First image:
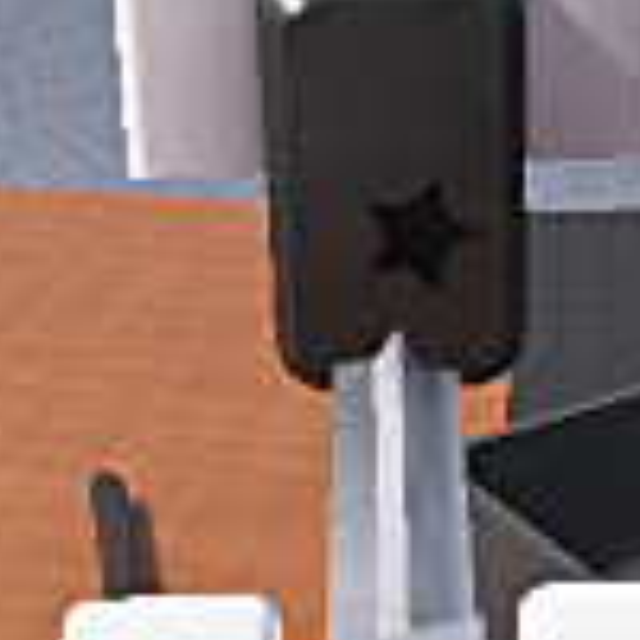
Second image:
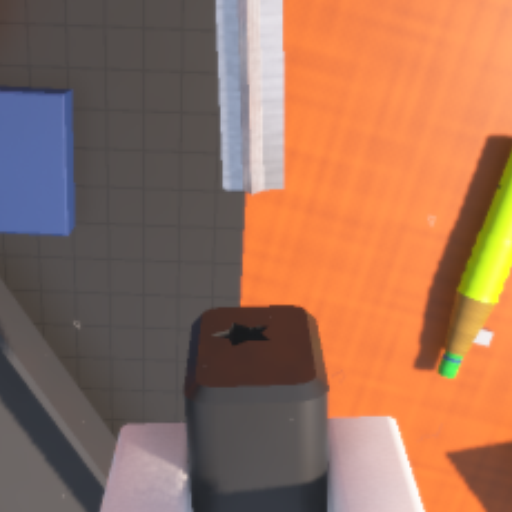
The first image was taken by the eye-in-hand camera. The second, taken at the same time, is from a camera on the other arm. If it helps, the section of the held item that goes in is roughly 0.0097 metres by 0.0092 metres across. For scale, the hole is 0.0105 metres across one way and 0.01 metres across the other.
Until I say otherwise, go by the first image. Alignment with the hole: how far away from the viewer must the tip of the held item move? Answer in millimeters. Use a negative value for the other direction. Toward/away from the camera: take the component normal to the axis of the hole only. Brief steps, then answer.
The first image: leading end at [394, 387], hole at [419, 237]
The second image: leading end at [254, 186], hole at [243, 333]
Let g be the gap along the axis, d the offset away from the first image's camera, and s the offset to the right in the first image
s ≈ -2.6 mm
In the first image it looks 11.6 mm out along the axis: 0.33 g + 0.94 d + 0.02 s = 11.6
In the second image it looks 23.1 mm out along the axis: 0.93 g + 0.38 d = 23.1
Solving: g = 23.1 mm, d = 4.3 mm
Final answer: -4.3
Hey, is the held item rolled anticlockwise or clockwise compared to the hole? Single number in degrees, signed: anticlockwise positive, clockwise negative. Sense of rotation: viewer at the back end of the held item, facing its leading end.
12
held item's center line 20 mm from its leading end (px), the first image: [396, 492]
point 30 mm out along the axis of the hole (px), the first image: [427, 367]
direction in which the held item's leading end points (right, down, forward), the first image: [0.04, -0.50, 0.87]
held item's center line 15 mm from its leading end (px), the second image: [252, 85]
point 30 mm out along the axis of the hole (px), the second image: [236, 148]
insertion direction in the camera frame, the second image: [0.05, 0.86, 0.51]
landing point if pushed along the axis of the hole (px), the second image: [258, 323]
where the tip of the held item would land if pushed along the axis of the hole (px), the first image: [391, 286]
